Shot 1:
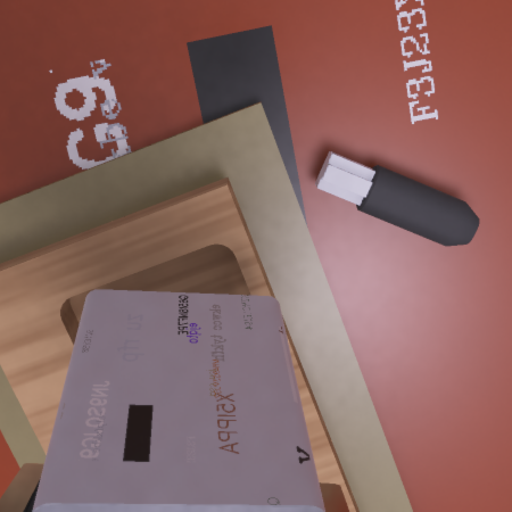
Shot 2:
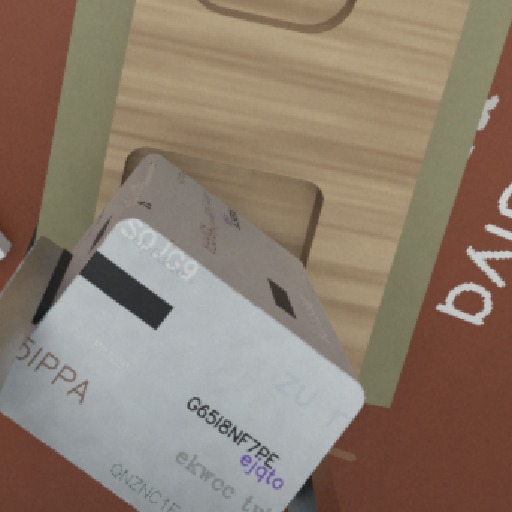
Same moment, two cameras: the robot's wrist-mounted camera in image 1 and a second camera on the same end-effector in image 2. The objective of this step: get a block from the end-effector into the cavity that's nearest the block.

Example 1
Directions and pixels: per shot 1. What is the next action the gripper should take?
Tilt the block's back end 6° to the left and 11° toward the viewer, pivoting on its leading end. Roll it 26° anticlockwise, as seen from its back end. Shift the block 5.0 mm to the left and 4.4 mm away from the viewer. Then slide it straight in.

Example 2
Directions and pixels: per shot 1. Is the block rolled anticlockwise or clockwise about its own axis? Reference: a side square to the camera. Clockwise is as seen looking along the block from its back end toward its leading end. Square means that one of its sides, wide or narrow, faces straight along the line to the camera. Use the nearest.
clockwise
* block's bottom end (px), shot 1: [181, 352]
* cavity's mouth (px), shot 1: [167, 334]
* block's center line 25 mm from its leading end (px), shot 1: [180, 411]
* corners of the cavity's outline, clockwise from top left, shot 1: [53, 303], [228, 238], [279, 365], [111, 424]
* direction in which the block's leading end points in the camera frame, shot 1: [-0.07, -0.44, 0.90]
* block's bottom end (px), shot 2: [185, 267]
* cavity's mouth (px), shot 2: [212, 234]
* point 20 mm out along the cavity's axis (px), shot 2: [210, 268]
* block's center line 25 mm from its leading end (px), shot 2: [184, 299]
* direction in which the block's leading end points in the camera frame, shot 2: [-0.06, -0.03, 1.00]
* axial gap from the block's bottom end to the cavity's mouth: 20.6 mm
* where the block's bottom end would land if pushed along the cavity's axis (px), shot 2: [190, 232]
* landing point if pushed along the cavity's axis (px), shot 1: [186, 325]
